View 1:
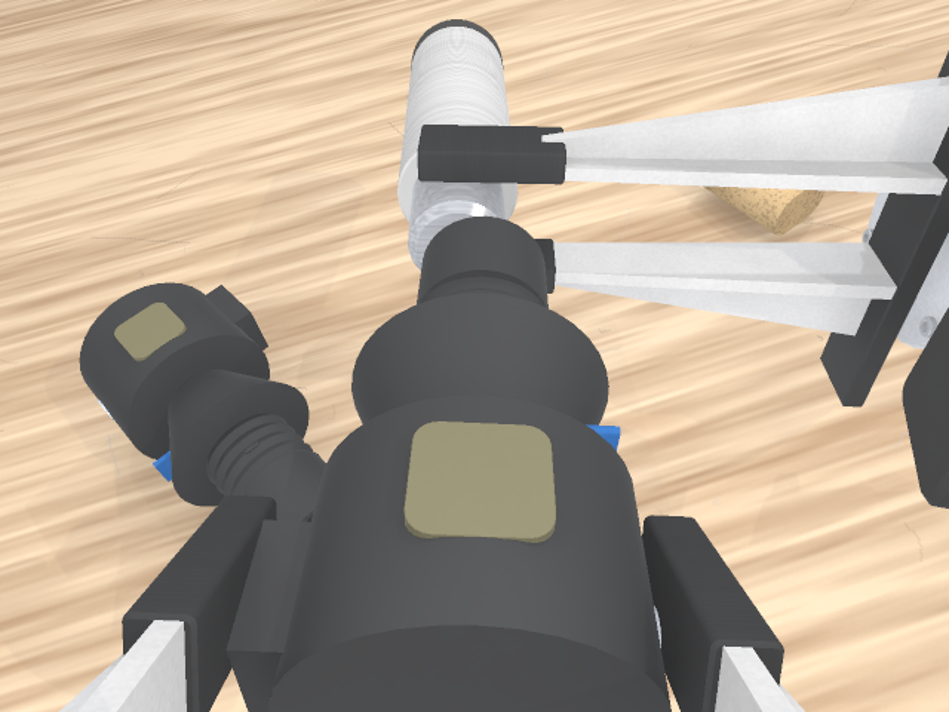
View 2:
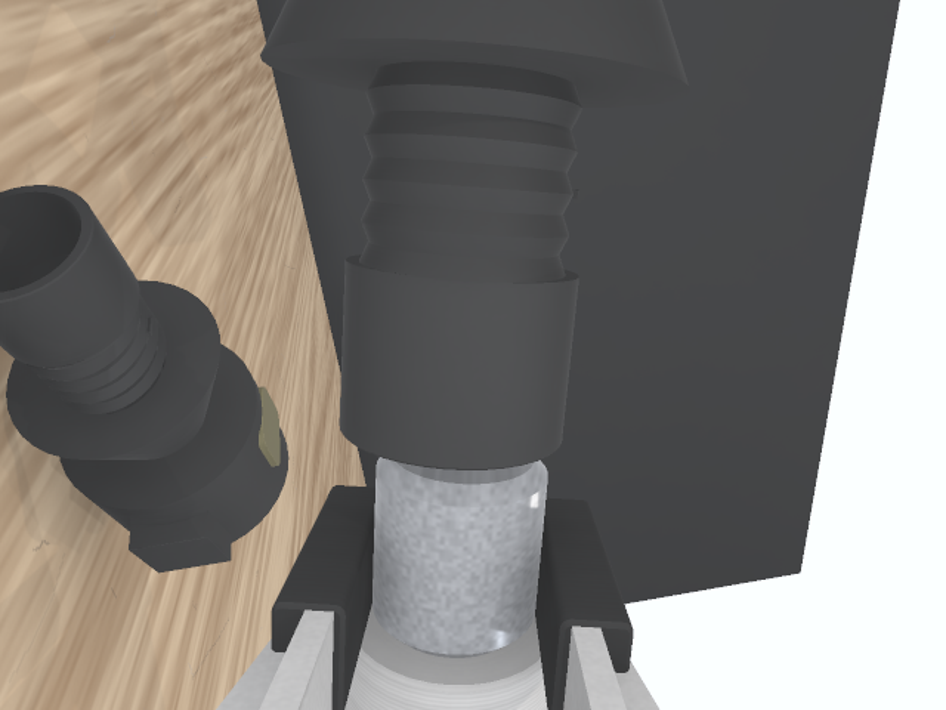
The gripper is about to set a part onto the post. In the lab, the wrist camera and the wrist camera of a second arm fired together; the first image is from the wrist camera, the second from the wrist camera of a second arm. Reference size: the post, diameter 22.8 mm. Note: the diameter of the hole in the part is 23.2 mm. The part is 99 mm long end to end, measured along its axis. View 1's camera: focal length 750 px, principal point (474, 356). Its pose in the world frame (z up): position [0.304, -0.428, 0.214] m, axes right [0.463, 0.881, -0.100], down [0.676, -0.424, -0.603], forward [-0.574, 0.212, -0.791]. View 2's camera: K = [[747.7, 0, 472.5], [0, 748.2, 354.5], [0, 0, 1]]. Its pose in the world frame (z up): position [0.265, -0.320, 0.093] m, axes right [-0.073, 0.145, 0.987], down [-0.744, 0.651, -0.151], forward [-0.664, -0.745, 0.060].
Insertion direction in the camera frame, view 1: [-0.02, -0.66, 0.75]
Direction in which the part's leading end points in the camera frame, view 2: [-0.07, 0.97, 0.22]
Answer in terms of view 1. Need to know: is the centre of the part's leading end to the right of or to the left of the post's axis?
Right
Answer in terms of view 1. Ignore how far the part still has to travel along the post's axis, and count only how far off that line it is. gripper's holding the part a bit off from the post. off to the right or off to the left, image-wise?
to the right
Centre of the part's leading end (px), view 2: (451, 429)
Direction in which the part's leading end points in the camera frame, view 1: [0.03, -0.65, 0.76]
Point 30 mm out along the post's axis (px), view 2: (477, 224)
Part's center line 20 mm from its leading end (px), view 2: (462, 267)
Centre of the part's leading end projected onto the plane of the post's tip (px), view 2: (449, 470)
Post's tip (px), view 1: (458, 249)
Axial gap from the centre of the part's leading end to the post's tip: 5 mm
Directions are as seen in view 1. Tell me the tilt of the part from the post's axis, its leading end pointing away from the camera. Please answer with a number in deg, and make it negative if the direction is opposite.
1
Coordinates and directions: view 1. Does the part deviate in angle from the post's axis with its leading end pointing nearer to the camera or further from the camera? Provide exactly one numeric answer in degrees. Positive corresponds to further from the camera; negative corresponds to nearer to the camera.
1
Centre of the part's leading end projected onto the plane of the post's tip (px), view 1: (482, 255)
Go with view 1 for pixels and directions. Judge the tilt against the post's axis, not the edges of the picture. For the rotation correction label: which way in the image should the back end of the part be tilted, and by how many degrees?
Right, 3°
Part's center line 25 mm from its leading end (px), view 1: (481, 341)
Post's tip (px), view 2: (463, 453)
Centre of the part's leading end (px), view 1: (483, 269)
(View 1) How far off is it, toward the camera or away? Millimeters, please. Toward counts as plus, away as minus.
-2 mm
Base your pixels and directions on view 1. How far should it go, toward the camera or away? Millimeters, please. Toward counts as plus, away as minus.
+2 mm
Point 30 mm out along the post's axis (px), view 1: (458, 335)
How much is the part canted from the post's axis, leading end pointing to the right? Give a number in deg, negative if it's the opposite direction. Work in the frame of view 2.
-1
